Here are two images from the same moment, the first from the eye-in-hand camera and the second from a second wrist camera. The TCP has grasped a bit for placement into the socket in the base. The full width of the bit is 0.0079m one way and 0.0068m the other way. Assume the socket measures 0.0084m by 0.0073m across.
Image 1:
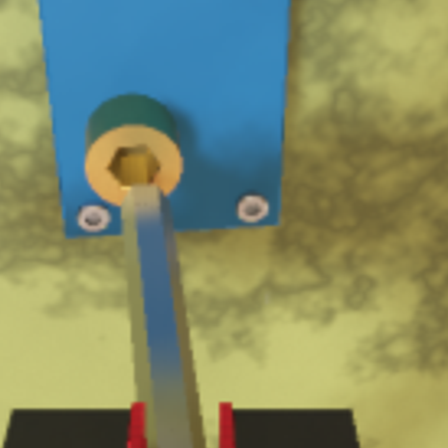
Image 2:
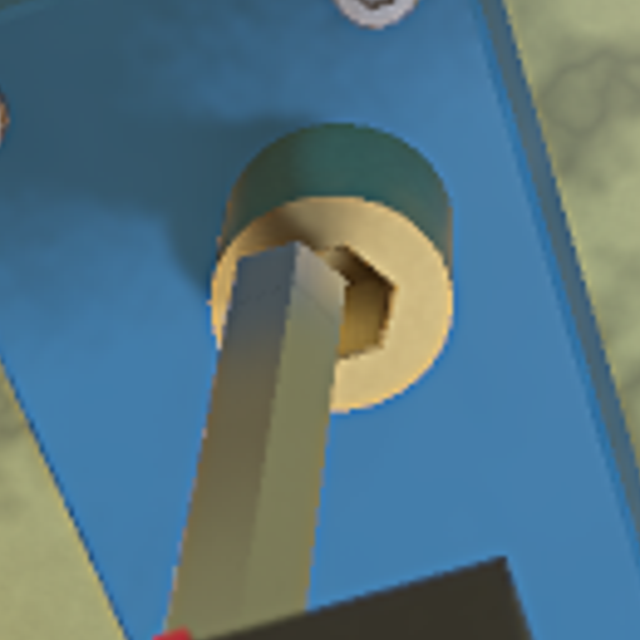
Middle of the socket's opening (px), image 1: (133, 167)
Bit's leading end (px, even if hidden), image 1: (145, 201)
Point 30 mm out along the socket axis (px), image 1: (141, 285)
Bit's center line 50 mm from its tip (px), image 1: (172, 436)
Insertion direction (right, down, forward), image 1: [-0.09, -0.60, 0.79]
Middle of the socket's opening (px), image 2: (330, 306)
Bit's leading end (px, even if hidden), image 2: (285, 293)
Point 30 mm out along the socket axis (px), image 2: (304, 574)
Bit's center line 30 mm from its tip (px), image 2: (241, 571)
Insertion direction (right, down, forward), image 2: [0.14, -0.64, 0.76]
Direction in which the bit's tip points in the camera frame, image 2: [0.16, -0.64, 0.75]
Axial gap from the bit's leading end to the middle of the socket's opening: 0.4 cm
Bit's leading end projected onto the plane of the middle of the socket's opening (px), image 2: (289, 261)
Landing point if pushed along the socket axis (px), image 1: (143, 186)
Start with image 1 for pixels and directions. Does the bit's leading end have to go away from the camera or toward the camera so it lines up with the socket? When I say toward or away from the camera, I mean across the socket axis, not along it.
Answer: Toward
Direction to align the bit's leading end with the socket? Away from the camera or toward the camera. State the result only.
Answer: Toward
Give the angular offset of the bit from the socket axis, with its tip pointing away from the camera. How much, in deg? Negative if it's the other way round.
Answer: 0
